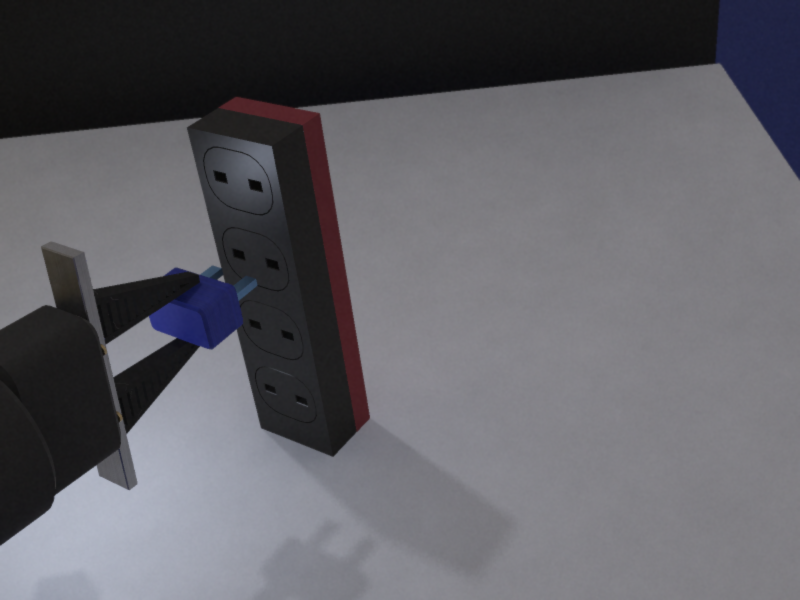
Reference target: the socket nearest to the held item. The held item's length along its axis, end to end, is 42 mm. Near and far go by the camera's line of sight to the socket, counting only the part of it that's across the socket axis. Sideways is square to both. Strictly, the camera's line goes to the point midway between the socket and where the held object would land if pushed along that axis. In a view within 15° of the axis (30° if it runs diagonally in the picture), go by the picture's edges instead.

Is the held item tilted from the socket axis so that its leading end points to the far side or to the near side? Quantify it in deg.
0.0 degrees
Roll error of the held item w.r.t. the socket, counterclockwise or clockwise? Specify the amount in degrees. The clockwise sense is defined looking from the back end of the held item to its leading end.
0.0 degrees
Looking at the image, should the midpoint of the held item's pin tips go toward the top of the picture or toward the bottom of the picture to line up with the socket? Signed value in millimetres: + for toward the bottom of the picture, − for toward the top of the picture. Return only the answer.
0
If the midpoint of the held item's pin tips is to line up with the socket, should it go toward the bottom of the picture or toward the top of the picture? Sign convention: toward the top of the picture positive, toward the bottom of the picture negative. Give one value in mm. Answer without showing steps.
0
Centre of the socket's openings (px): (255, 259)
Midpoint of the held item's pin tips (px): (235, 274)
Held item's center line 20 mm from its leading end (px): (207, 296)
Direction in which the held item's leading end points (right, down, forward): [0.55, -0.53, 0.65]
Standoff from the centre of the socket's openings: 15 mm
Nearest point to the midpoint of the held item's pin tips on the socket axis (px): (235, 275)
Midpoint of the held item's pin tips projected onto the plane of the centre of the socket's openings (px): (255, 259)
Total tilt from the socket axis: 0.1 degrees
